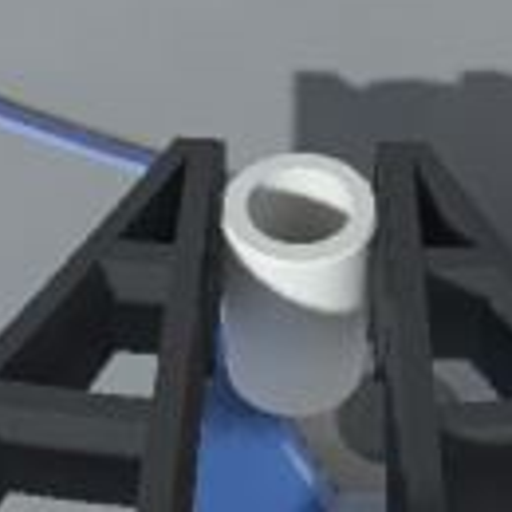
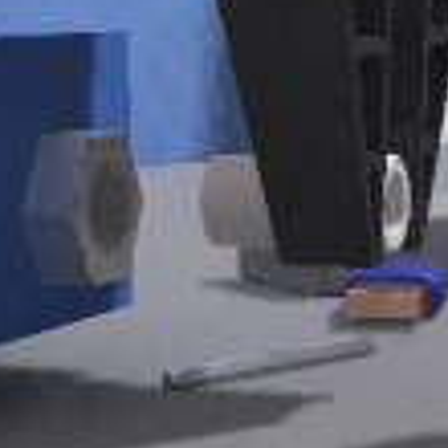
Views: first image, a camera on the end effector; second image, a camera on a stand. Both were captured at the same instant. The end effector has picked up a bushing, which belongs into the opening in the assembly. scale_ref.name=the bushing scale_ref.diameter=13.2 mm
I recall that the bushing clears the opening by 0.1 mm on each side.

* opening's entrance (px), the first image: (399, 415)
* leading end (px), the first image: (295, 361)
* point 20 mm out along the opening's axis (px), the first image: (416, 317)
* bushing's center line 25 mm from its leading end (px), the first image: (299, 209)
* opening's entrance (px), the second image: (109, 207)
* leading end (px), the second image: (218, 200)
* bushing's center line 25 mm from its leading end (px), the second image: (391, 203)
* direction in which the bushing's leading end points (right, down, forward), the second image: [-0.85, -0.02, 0.53]
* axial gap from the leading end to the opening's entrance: 11.7 mm
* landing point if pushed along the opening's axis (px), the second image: (141, 198)
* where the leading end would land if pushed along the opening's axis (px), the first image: (293, 415)
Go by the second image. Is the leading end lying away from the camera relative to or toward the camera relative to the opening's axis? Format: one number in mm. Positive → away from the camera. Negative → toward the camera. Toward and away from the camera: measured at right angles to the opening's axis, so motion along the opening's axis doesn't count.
11.0
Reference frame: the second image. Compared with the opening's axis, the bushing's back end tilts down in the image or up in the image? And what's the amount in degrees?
0 degrees
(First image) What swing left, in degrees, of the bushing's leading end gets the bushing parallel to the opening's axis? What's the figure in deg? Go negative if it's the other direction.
0
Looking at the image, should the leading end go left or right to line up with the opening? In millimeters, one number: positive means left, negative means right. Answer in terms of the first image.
-11.1
